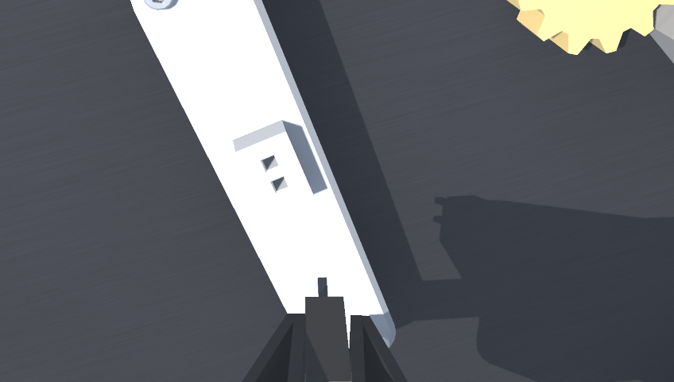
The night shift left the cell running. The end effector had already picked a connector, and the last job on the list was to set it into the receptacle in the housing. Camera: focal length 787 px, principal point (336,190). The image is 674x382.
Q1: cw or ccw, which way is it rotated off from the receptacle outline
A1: cw
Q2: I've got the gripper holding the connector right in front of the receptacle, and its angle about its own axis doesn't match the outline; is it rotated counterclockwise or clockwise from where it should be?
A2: It's rotated 21° clockwise from where it should be.
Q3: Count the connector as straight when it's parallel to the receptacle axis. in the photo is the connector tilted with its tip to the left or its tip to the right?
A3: right
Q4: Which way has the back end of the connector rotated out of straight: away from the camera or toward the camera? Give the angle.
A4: Toward the camera, 4°
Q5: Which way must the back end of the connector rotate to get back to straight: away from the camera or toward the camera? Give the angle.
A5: Away from the camera, 4°
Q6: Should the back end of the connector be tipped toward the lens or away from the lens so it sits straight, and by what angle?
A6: Away from the lens, 4°
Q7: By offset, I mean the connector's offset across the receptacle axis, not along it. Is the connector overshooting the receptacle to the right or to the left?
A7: right
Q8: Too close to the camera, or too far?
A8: Too far.
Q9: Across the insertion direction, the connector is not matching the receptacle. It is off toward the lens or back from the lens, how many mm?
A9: Back from the lens, 11.4 mm.
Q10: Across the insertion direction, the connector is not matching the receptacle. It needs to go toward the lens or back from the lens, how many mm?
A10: Toward the lens, 11.4 mm.
